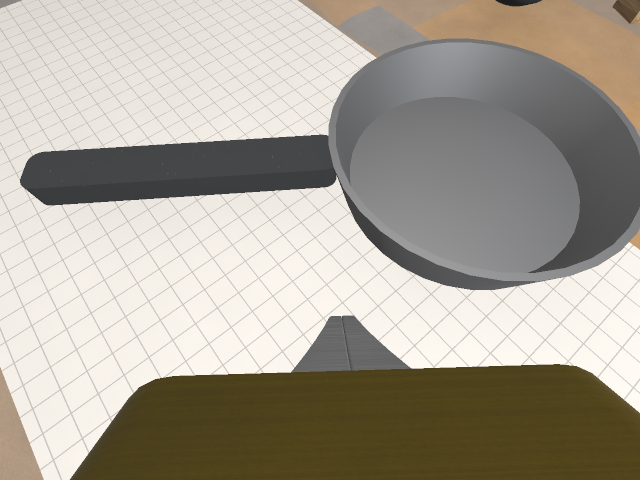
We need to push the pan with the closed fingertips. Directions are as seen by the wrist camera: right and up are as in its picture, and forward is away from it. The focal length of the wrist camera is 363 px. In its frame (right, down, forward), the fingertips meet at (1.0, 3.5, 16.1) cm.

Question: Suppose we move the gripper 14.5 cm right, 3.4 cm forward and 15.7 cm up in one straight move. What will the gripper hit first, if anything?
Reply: The pan

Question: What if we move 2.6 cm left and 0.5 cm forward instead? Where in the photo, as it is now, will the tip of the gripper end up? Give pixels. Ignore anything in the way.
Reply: (283, 317)
